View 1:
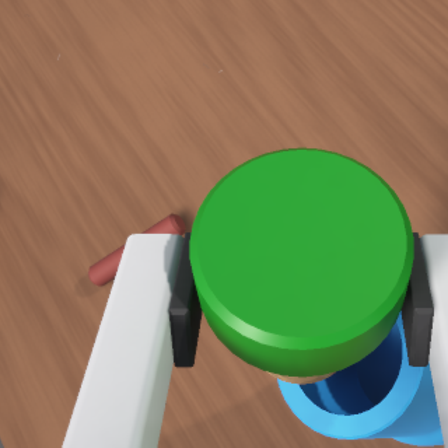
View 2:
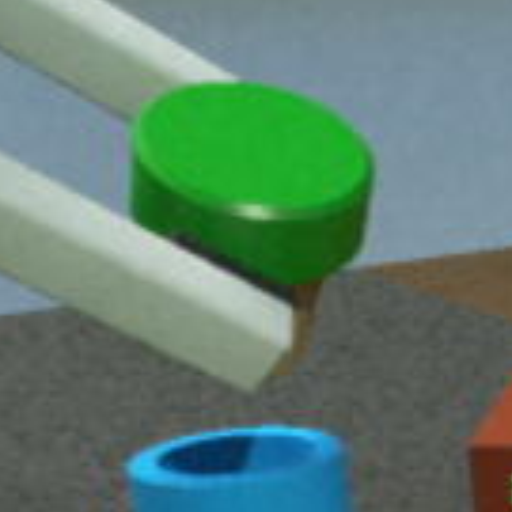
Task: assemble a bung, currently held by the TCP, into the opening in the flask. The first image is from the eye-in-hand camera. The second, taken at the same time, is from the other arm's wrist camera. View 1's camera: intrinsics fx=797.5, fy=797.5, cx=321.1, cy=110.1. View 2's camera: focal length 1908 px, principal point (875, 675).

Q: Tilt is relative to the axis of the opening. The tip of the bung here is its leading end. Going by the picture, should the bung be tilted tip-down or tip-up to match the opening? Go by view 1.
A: tip-up

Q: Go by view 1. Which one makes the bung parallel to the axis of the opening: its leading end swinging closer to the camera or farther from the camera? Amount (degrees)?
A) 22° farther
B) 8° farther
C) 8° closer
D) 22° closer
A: D

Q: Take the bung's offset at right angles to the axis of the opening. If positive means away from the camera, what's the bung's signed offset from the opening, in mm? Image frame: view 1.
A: +1 mm
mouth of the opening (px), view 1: (345, 351)
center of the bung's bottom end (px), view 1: (301, 330)
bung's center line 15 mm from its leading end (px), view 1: (302, 287)
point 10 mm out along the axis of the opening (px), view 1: (319, 346)
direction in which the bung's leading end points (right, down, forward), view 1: [-0.02, 0.60, 0.80]
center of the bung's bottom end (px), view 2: (235, 342)
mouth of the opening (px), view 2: (235, 453)
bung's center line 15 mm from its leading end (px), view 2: (246, 244)
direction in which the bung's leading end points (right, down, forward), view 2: [-0.31, 0.67, 0.68]
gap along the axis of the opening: 14 mm
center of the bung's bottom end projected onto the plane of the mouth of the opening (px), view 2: (252, 450)
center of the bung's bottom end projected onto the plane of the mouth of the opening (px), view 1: (339, 339)
